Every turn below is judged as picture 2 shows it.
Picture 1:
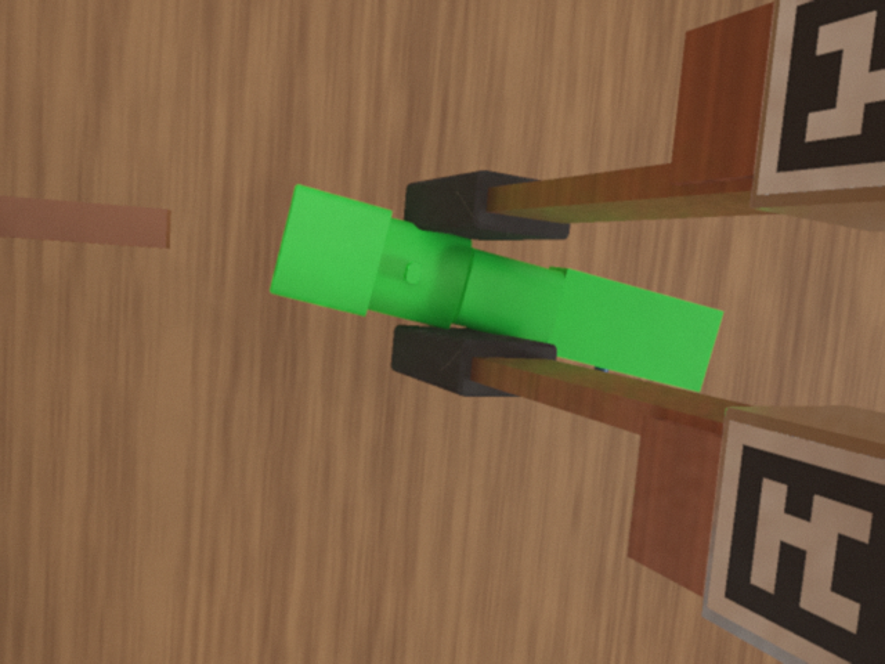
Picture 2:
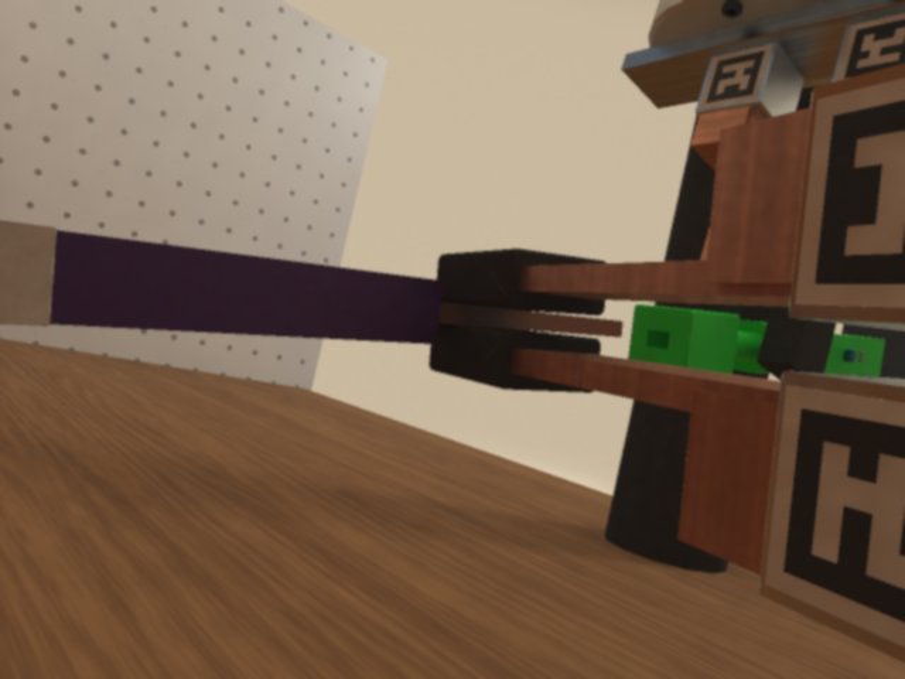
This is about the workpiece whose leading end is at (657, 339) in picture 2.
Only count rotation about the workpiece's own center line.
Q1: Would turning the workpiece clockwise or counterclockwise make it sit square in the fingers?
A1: Counterclockwise
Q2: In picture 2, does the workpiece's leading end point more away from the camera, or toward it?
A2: Toward
